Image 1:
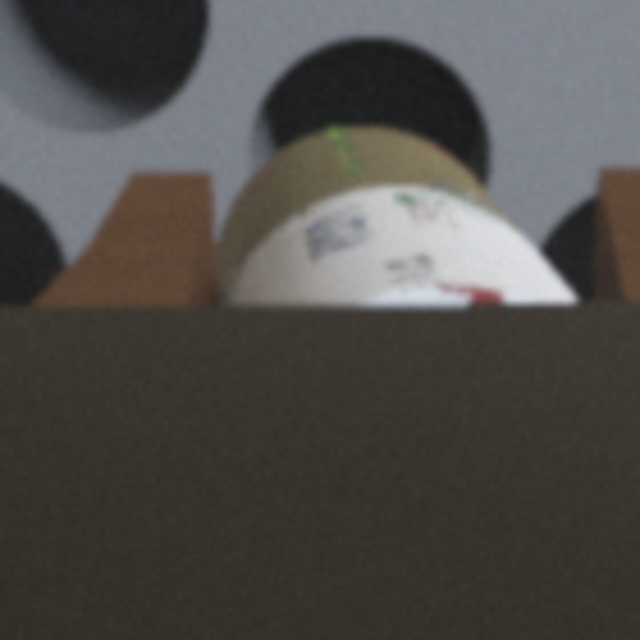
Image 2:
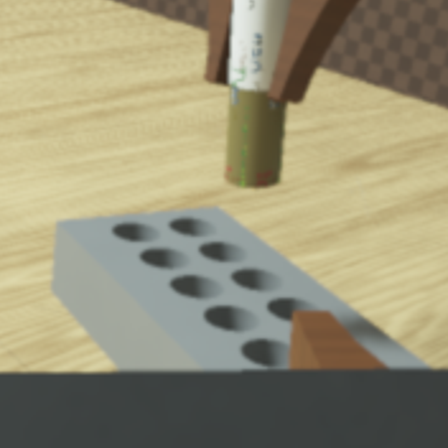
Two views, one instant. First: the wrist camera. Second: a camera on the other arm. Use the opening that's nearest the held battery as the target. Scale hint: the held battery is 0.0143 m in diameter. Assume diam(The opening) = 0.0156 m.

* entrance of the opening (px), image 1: [369, 157]
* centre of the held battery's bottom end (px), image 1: [360, 273]
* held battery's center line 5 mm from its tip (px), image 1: [366, 289]
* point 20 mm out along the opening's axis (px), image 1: [365, 214]
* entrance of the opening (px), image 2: [231, 318]
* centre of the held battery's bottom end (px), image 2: [252, 180]
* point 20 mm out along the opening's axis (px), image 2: [242, 250]
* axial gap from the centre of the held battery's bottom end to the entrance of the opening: 39.8 mm
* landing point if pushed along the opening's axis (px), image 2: [230, 319]
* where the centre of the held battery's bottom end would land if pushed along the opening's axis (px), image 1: [370, 145]

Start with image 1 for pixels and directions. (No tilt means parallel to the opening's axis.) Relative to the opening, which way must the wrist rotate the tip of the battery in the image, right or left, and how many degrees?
Right, 4 degrees

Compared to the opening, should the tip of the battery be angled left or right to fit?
Right.

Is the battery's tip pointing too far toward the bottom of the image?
Yes

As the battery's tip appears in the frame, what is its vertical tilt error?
Tip tilted down

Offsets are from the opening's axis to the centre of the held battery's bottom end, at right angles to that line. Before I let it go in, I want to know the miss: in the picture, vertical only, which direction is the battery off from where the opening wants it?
Up

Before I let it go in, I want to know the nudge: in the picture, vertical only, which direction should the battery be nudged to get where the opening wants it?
Down

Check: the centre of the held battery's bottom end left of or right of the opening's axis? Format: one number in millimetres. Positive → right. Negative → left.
0.0

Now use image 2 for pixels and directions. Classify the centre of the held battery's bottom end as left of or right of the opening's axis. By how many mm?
0.4 mm left

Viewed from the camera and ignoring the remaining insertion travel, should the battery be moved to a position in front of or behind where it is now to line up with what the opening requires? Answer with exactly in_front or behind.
behind

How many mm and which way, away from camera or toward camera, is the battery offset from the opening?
0.6 mm toward the camera.
